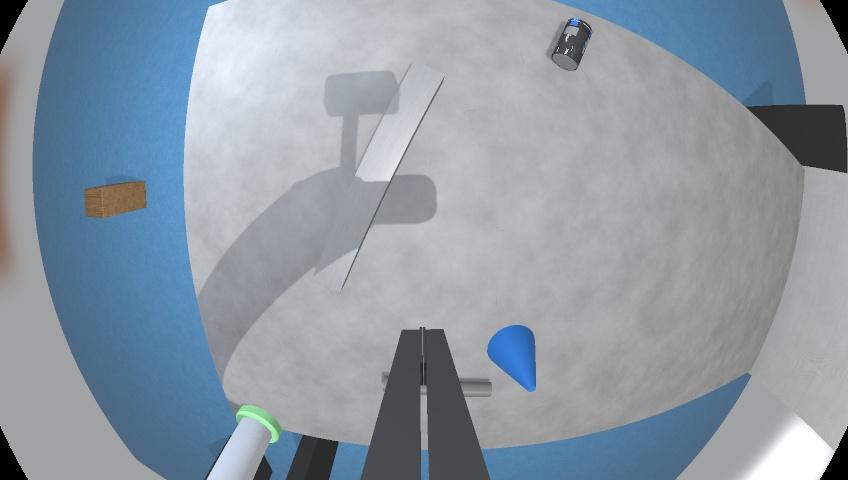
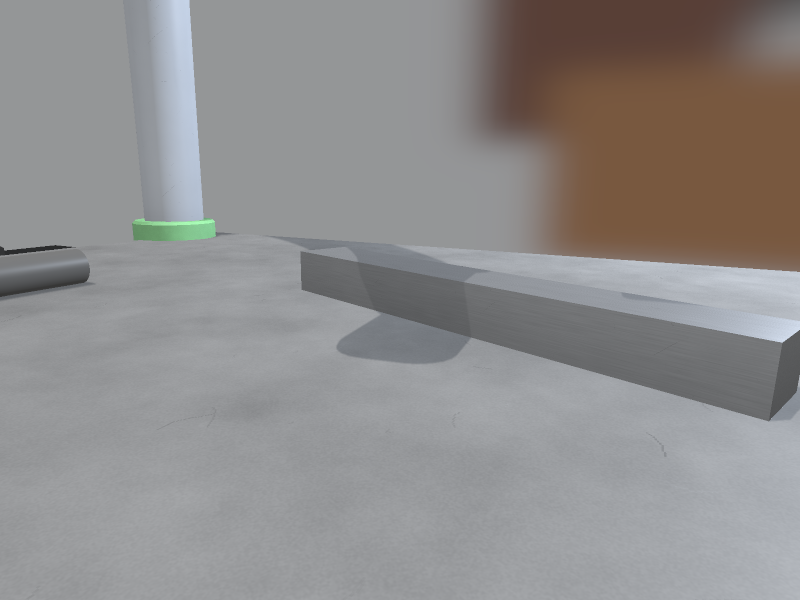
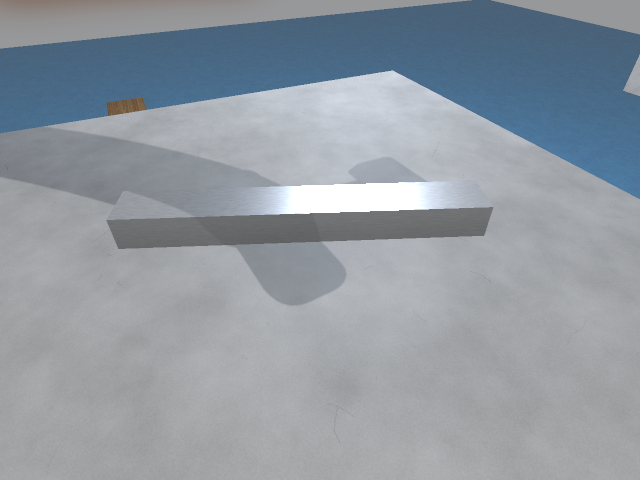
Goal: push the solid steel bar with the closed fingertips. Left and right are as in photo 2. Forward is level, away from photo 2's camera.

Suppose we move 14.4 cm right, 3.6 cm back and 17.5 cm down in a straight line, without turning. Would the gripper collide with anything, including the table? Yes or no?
No
